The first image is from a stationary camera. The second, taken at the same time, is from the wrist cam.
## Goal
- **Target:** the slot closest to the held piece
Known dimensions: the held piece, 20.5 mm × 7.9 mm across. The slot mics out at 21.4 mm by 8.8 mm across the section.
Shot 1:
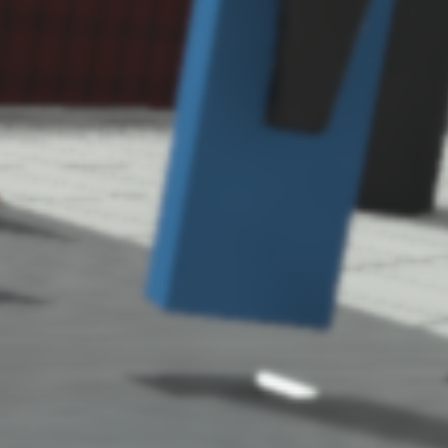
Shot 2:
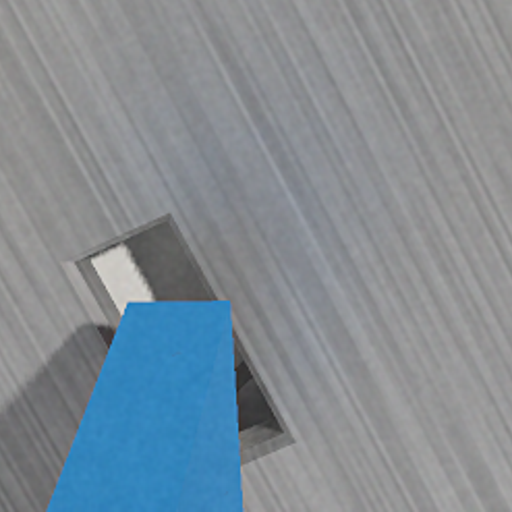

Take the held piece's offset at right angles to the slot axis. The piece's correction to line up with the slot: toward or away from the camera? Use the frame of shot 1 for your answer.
Toward
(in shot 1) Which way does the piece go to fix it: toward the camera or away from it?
Toward the camera, 2.0 mm.
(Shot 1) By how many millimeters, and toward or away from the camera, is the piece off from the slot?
2.0 mm away from the camera.
